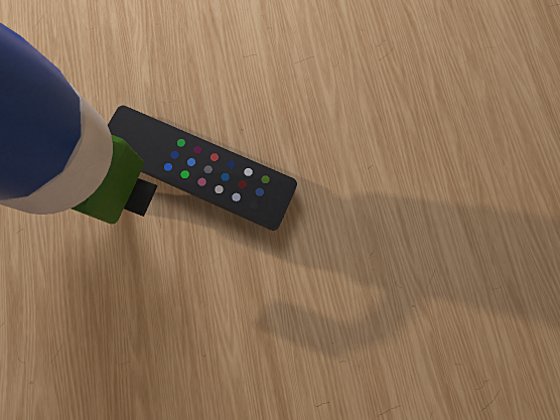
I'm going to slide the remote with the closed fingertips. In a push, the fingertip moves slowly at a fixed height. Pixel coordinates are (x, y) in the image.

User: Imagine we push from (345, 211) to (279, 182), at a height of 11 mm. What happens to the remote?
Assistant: It slides along with almost no turn.
